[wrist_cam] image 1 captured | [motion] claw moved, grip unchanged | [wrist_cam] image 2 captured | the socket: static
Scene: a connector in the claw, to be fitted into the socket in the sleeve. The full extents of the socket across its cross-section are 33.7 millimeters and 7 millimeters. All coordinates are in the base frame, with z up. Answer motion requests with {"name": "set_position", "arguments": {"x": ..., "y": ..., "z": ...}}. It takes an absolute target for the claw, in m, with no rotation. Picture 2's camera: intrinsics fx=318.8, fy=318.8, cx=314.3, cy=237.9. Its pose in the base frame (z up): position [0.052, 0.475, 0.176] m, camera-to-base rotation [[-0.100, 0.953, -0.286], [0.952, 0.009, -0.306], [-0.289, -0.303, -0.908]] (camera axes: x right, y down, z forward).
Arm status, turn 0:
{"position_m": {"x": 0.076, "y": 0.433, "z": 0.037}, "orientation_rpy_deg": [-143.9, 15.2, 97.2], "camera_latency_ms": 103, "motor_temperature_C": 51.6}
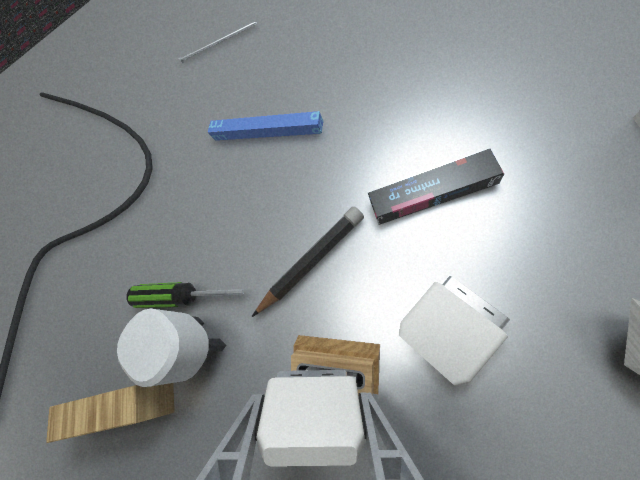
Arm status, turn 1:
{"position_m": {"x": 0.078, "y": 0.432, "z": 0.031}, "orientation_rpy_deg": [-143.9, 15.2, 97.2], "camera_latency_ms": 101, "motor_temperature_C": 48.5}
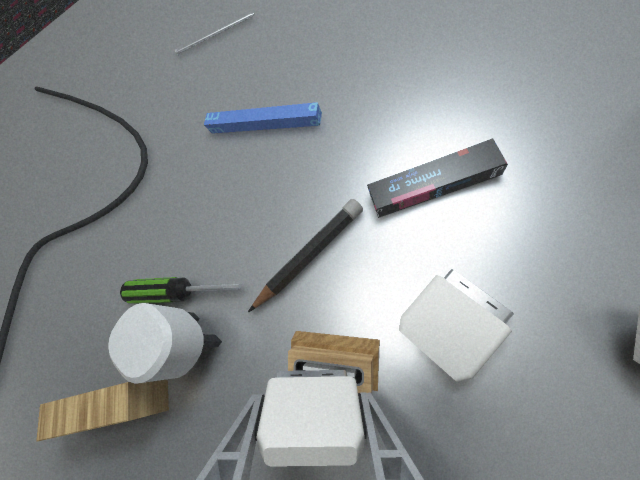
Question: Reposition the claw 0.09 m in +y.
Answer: {"name": "set_position", "arguments": {"x": 0.078, "y": 0.522, "z": 0.031}}

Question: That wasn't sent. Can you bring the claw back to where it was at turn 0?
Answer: {"name": "set_position", "arguments": {"x": 0.076, "y": 0.433, "z": 0.037}}
